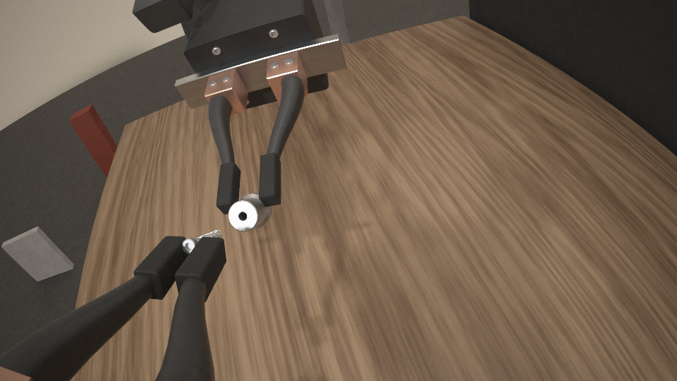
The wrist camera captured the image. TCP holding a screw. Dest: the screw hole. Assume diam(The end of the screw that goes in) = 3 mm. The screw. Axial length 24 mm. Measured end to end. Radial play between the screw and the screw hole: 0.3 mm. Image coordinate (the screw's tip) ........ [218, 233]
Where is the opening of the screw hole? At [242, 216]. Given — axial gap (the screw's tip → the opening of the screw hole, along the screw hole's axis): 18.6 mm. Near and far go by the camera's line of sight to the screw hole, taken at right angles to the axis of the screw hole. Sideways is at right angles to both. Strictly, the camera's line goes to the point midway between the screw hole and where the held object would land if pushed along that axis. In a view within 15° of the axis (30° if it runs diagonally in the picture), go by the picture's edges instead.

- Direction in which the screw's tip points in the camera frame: [0.08, -0.04, 1.00]
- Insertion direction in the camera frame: [0.02, -0.04, 1.00]
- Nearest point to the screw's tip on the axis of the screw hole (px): [229, 222]
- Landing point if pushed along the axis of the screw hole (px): [232, 226]

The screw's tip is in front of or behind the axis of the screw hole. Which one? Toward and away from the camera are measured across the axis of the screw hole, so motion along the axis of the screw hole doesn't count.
Behind

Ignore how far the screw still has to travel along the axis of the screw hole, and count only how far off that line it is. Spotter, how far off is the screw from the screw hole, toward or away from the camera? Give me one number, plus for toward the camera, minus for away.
-5.5 mm

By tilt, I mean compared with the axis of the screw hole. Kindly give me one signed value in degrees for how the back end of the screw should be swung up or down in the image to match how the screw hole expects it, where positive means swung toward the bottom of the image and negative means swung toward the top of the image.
+2°

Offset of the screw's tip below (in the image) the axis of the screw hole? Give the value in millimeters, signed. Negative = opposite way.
1.6

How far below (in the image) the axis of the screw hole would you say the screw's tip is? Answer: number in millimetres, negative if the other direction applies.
1.6

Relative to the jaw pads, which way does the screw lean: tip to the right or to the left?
Right

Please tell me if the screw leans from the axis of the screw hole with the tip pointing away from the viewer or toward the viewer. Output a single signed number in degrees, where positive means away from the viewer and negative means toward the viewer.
-3
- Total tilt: 4°
